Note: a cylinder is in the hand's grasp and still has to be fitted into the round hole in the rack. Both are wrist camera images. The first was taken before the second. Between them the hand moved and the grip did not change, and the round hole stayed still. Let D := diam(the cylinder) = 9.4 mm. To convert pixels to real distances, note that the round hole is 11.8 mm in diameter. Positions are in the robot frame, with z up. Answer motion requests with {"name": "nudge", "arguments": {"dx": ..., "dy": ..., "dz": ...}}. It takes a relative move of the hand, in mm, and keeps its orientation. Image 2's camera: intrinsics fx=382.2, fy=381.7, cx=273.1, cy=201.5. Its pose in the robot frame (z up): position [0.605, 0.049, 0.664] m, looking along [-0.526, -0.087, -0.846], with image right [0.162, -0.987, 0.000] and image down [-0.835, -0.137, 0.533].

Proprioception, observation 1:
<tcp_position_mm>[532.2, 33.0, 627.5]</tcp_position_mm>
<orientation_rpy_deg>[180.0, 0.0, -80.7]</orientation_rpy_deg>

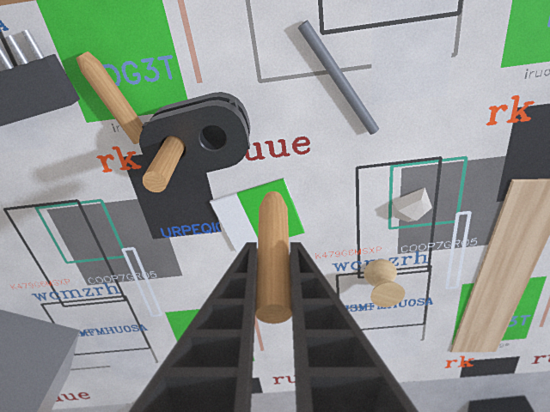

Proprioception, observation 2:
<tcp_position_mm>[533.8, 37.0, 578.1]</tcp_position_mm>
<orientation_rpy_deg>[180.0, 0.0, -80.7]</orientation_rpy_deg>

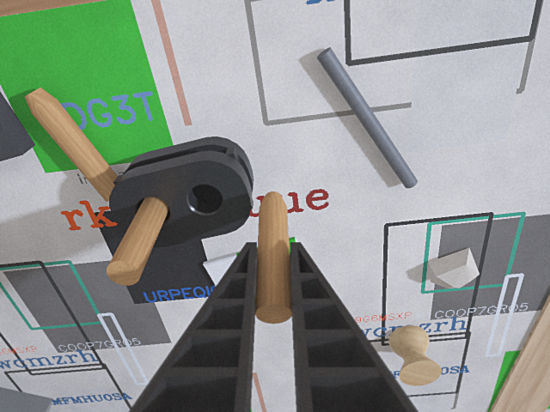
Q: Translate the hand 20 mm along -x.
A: {"name": "nudge", "arguments": {"dx": -20.0, "dy": 0.0, "dz": 0.0}}
